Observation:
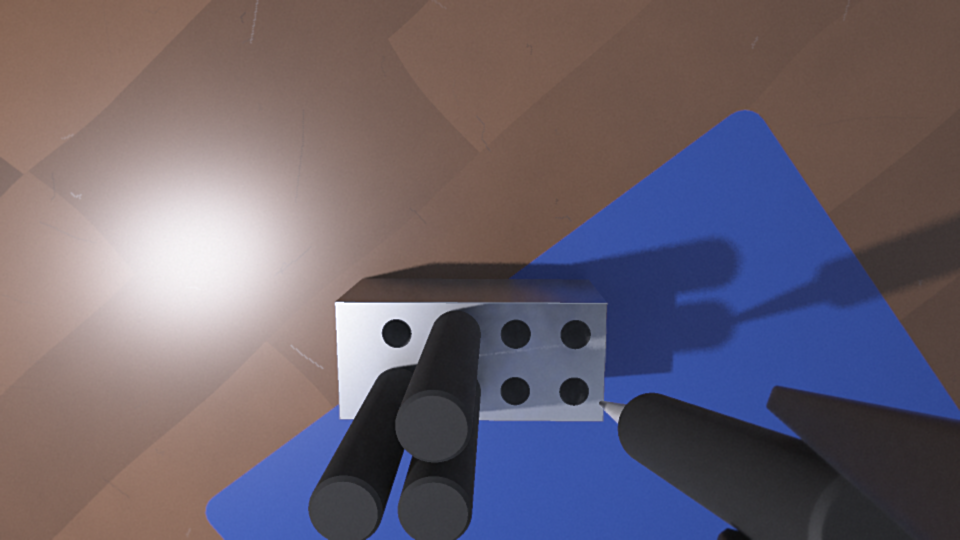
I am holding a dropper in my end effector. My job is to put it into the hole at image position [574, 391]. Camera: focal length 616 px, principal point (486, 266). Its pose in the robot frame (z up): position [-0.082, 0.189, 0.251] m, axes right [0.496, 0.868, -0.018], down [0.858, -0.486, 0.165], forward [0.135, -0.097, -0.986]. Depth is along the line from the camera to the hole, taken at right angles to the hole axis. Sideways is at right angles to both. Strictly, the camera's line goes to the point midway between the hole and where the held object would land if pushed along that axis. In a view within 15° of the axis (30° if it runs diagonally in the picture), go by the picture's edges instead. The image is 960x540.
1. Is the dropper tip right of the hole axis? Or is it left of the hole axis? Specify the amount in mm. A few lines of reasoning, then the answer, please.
Tip at (601, 403), hole at (574, 391)
Gap along the axis ≈ 22.5 mm
Pushed straight in, it lands at (591, 379)
Its miss has a component of 20.3 px right
Scale that way ≈ 2.86 px/mm
Offset = 20.3 / 2.86 = 7.1 mm
=> Right, 7.1 mm
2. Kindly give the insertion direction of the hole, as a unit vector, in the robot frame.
[0.00, 0.00, -1.00]
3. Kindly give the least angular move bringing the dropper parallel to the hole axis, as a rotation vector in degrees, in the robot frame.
[13, 9, 0]
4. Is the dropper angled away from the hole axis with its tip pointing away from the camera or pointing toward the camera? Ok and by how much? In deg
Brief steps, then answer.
Tip at (601, 403)
50 mm back along its center line: (662, 433)
If it were straight, that would be at (637, 485)
The difference has a component of 37.3 px toward the camera
At about 3.99 px/mm, that's 37.3 / 3.99 = 9.3 mm
Its back end leans asin(9.3 / 50) = 11° that way, so its tip points away from the camera
=> Away, 11°
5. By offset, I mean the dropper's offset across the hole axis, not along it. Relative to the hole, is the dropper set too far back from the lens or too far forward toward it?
Too far forward toward the lens, 2.2 mm.
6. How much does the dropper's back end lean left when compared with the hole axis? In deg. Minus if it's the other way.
-11
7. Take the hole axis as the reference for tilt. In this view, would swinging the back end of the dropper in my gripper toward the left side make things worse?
No
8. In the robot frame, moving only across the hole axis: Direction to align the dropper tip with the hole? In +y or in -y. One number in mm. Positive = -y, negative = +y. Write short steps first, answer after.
Move right ≈ -7.1 mm, along [0.14, 0.99, 0.00]
Move away from the camera ≈ 2.2 mm, along [0.99, -0.14, 0.00]
y: -7.1 × 0.99 + 2.2 × -0.14 = -7.3 mm
=> 7.3
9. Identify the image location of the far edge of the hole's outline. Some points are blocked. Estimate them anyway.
(579, 404)
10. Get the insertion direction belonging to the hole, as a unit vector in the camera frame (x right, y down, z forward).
[0.02, -0.16, 0.99]
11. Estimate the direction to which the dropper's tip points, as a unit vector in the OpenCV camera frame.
[-0.09, 0.08, 0.99]
